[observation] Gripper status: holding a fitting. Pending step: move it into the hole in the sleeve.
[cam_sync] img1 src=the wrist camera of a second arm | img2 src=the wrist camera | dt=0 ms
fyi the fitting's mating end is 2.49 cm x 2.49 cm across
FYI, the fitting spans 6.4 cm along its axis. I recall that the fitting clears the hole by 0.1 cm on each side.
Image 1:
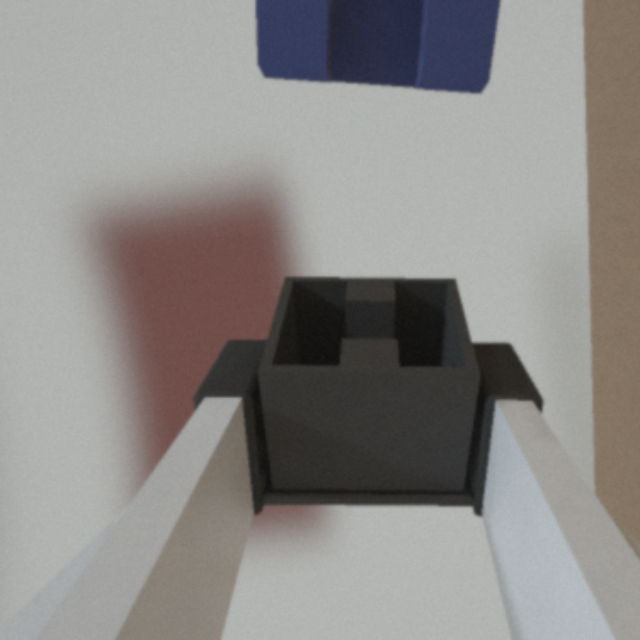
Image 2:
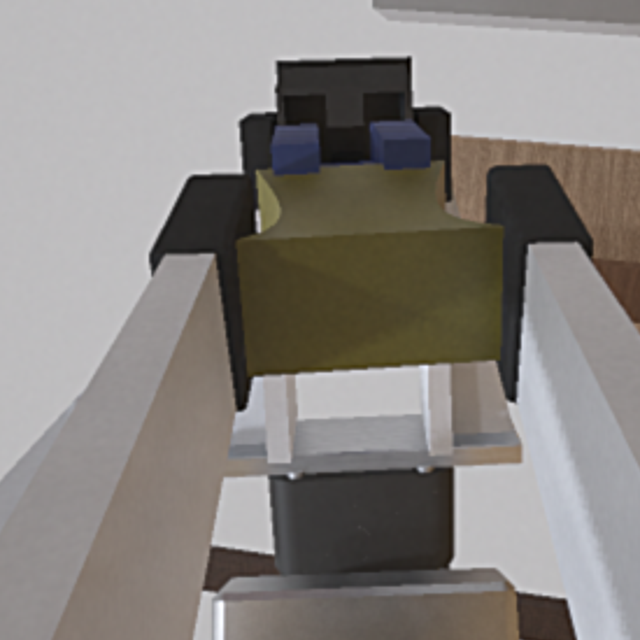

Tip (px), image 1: [373, 84]
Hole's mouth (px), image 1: [370, 318]
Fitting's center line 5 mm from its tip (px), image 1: [375, 37]
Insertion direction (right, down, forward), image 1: [-0.01, 0.79, 0.61]
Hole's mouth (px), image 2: [346, 152]
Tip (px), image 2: [347, 188]
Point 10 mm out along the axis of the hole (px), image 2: [346, 166]
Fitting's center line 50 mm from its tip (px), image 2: [365, 266]
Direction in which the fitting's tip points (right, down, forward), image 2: [-0.09, -0.31, 0.95]
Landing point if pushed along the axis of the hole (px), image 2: [346, 141]
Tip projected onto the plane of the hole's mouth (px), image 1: [370, 310]
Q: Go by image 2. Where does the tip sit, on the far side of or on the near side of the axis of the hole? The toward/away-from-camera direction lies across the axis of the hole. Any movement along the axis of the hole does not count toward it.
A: Near side
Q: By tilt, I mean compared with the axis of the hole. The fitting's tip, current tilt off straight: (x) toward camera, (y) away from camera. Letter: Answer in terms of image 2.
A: y
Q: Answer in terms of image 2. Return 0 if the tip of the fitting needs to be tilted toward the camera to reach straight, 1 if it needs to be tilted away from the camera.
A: 0
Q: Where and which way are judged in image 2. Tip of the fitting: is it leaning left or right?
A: Left.
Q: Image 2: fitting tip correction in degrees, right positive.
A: 2.6
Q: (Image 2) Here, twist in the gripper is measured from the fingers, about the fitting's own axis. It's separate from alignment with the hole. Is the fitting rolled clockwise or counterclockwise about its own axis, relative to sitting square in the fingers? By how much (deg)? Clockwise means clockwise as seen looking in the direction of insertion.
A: Counterclockwise, 0.4 degrees
